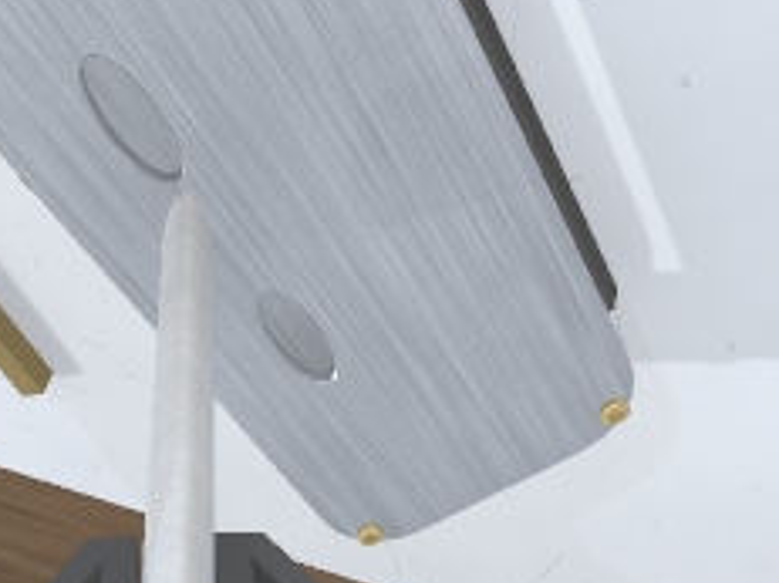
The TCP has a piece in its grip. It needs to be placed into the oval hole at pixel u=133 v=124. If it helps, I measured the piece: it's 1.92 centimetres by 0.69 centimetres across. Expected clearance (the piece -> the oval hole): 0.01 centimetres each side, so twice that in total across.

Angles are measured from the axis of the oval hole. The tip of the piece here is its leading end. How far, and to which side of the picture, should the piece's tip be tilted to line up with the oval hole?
2° to the left
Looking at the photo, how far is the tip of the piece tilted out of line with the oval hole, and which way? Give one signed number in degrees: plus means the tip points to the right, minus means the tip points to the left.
2°
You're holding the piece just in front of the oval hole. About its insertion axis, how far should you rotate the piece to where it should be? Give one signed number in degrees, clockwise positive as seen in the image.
-35°
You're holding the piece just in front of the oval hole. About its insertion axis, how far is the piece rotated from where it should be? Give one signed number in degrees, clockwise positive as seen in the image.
+35°
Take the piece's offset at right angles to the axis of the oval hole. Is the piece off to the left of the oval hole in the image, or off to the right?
It's off to the right.
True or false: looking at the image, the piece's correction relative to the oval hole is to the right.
False
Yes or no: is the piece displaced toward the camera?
No
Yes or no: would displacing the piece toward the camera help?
Yes
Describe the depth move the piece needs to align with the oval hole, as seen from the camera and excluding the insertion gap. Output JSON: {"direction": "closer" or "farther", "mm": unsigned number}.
{"direction": "closer", "mm": 14}
